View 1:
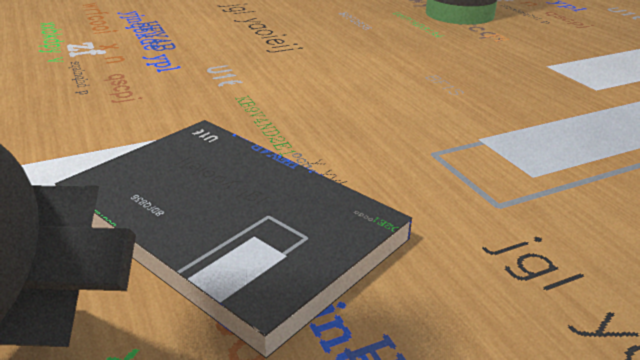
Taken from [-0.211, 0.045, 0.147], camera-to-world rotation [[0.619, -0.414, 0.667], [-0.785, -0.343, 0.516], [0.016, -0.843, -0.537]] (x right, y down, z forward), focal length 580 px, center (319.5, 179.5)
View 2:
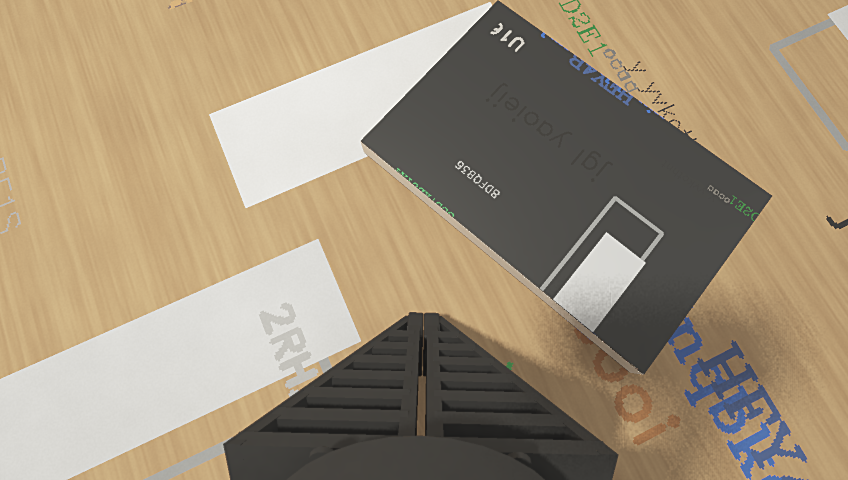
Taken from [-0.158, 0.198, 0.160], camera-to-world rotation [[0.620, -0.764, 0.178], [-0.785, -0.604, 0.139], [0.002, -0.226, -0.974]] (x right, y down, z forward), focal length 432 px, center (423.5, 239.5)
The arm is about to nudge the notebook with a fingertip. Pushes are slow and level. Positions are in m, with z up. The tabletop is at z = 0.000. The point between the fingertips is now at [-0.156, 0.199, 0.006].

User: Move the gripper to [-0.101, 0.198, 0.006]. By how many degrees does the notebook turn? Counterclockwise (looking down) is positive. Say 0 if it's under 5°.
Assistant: 0

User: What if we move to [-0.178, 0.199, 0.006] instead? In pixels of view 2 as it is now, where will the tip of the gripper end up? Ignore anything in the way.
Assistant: [382, 384]
